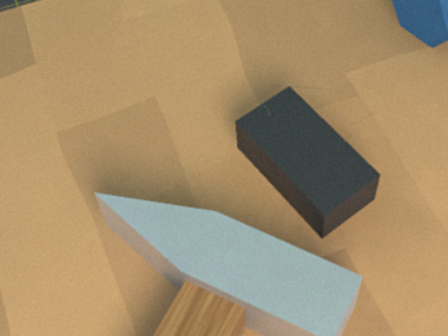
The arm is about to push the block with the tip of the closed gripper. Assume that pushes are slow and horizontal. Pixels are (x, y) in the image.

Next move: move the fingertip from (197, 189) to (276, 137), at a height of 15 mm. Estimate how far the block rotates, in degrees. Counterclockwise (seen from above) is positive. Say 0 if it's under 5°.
-21

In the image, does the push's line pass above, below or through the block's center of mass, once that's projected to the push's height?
Above it

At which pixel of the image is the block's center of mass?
(305, 160)
